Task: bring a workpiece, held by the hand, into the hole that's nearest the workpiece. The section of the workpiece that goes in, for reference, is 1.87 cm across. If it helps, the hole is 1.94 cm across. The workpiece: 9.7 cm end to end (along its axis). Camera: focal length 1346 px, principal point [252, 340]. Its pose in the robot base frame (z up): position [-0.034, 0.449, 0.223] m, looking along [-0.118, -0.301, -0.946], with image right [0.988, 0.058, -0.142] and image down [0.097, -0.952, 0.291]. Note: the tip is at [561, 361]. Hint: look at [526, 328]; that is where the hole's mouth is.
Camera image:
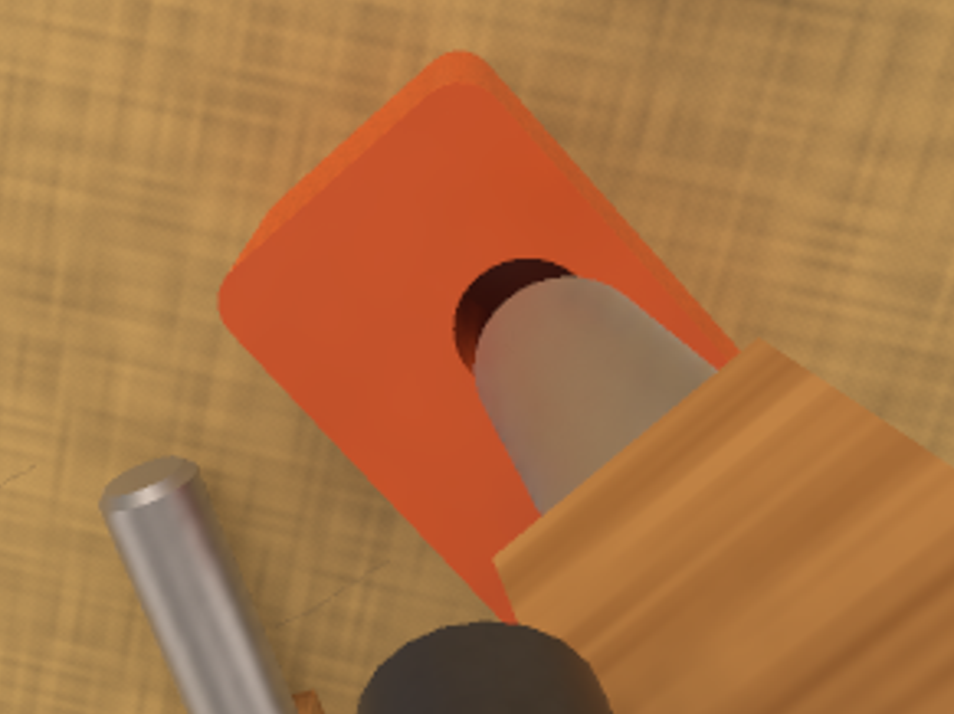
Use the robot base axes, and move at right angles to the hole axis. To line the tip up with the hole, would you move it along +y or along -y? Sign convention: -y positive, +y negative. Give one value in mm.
8
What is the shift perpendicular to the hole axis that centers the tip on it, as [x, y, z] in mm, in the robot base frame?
[-0.7, -8.1, 0.0]
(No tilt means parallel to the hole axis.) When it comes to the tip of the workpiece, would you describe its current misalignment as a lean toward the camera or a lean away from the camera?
Away
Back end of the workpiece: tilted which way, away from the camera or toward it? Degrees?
Toward the camera, 1.6°
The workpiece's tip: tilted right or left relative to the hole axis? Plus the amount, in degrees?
7.7 deg left
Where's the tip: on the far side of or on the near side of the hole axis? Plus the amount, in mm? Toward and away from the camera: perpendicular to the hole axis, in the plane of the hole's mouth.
8 mm to the near side
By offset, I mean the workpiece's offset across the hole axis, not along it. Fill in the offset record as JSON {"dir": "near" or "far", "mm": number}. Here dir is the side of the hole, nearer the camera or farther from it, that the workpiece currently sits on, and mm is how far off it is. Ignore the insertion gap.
{"dir": "near", "mm": 8}
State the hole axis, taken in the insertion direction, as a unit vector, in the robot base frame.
[0.00, 0.00, -1.00]
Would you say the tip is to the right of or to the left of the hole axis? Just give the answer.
right
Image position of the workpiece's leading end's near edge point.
[547, 294]
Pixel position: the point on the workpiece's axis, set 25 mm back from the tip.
[620, 433]
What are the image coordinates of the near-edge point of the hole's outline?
[511, 260]
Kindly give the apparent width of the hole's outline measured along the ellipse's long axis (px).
147
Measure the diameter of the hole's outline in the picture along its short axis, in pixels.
137
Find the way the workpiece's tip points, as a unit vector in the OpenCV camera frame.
[0.02, -0.23, 0.97]
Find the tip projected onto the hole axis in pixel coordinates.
[544, 432]
